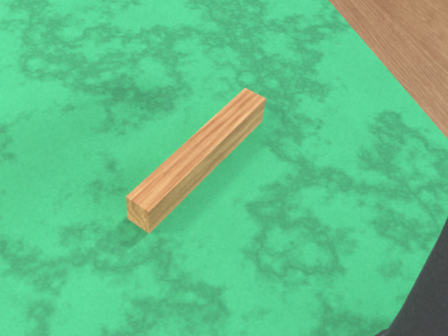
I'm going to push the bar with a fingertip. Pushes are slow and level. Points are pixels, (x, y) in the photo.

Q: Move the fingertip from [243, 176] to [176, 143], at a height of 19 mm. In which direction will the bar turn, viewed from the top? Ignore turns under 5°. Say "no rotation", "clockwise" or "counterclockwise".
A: clockwise
